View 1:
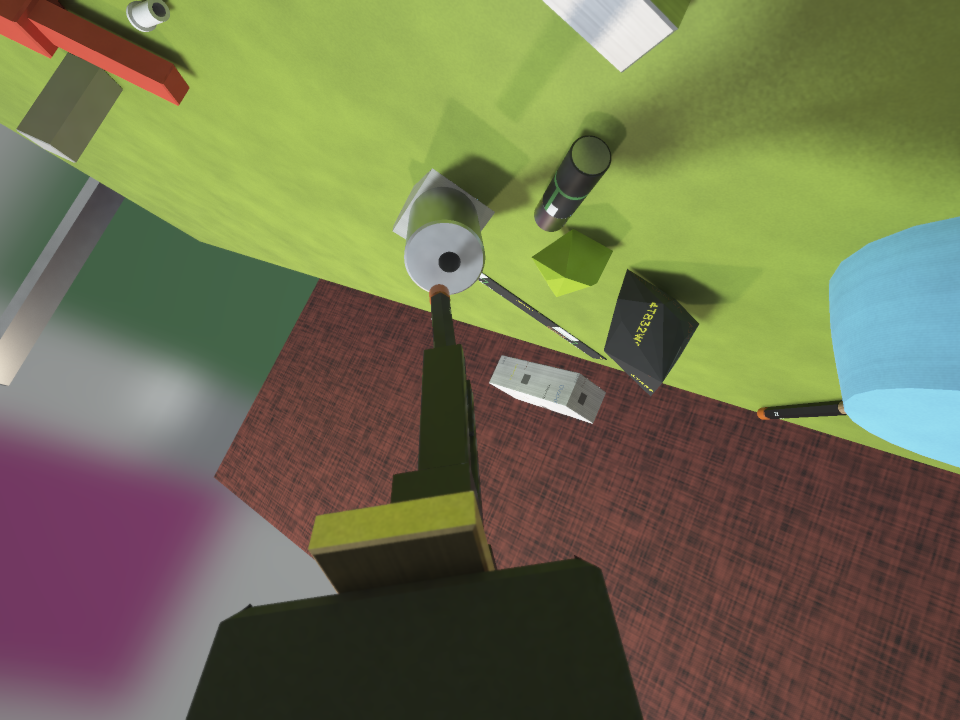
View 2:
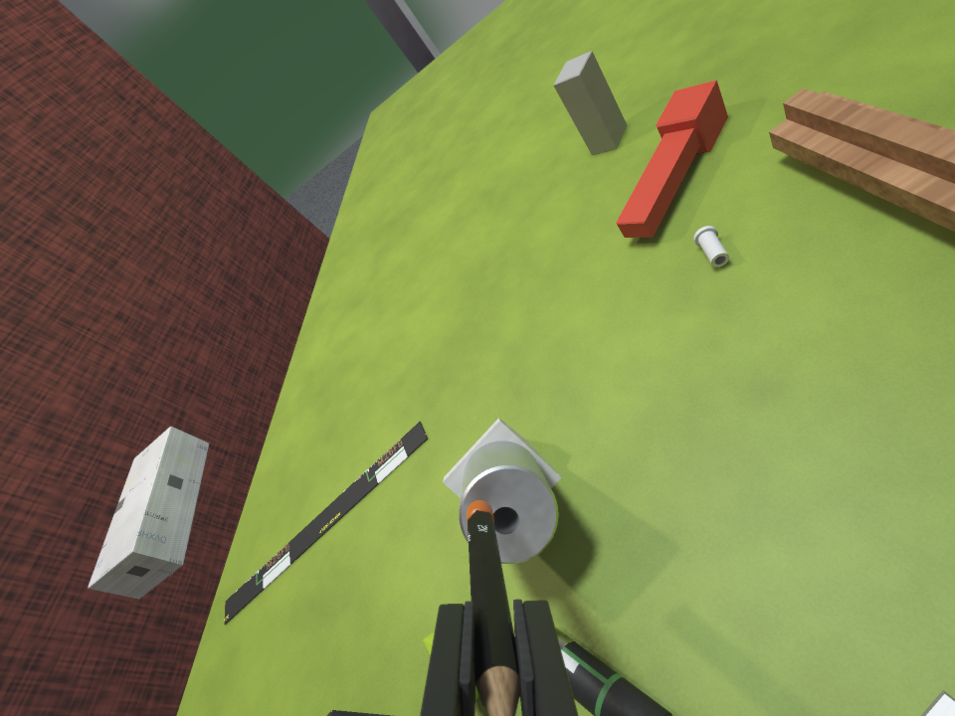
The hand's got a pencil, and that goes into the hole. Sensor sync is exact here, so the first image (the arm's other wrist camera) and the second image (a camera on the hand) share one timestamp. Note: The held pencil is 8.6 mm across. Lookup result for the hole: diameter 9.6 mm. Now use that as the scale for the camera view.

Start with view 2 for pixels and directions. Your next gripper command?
Swing the pencil's back end 2° left and 3° closer to the camera, pivoting on its leading end. Move the pencil 8.4 mm right and 6.8 mm farther from the camera. Then guide it straight in.
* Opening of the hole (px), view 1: [449, 262]
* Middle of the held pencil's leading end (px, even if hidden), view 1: [439, 292]
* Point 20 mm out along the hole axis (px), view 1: [450, 283]
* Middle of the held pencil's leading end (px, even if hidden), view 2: [479, 511]
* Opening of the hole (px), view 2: [505, 520]
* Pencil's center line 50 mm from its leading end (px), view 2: [489, 596]
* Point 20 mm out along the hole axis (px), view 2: [509, 543]
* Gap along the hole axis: 8.9 mm
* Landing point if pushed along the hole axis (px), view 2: [479, 503]
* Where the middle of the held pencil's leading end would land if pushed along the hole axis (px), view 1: [438, 282]
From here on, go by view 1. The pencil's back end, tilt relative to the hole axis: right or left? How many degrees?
Right, 2°
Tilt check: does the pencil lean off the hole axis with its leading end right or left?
Left
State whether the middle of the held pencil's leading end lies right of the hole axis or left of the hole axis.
Left
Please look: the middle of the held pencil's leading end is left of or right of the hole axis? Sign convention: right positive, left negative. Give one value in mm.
-4.8
